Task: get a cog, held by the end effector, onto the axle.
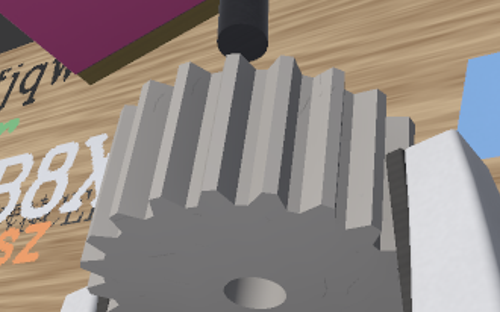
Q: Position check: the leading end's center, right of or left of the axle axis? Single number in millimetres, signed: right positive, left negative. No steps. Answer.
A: 4.8

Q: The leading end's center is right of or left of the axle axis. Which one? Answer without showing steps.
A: right

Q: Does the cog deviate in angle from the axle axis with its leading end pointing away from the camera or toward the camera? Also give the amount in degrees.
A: toward, 3 deg

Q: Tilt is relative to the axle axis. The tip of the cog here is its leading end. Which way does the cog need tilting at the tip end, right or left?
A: Left

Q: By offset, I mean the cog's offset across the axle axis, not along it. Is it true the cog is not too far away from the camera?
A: No

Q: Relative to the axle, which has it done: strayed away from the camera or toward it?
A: away

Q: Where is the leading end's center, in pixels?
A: (271, 166)

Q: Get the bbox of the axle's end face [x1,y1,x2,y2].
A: [216, 23, 268, 62]

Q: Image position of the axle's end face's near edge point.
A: (242, 23)

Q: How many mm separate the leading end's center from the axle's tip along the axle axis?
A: 21.7 mm

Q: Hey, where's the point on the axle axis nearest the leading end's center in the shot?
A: (238, 148)

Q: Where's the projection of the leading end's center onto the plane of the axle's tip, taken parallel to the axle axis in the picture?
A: (272, 62)

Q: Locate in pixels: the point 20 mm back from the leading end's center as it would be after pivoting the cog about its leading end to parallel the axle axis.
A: (270, 283)

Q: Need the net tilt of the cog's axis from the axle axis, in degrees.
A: 6 deg
